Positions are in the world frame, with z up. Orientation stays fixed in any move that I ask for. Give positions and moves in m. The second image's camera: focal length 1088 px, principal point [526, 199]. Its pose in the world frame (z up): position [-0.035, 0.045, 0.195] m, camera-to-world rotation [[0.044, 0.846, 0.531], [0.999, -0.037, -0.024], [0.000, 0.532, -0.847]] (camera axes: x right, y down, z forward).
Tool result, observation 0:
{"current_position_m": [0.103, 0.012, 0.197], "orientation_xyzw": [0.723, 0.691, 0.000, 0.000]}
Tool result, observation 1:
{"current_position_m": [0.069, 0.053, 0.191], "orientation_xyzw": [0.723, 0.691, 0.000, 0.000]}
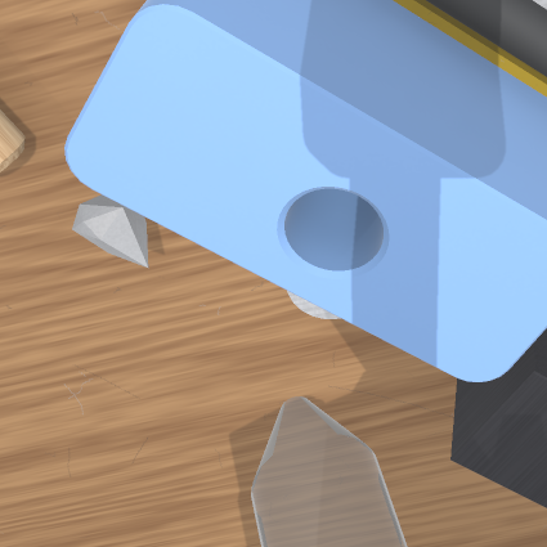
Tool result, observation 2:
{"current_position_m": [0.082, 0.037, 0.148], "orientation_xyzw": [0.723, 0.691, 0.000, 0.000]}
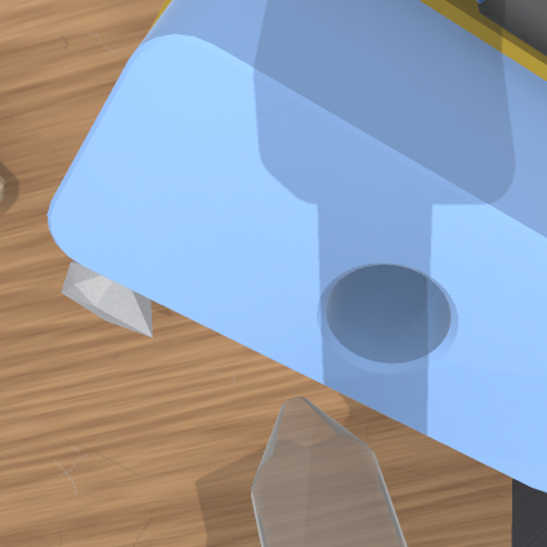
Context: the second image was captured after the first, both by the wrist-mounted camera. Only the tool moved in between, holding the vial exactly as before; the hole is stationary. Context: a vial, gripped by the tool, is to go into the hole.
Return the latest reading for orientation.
[0.723, 0.691, 0.000, 0.000]

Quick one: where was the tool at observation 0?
[0.103, 0.012, 0.197]

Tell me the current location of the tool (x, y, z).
[0.082, 0.037, 0.148]
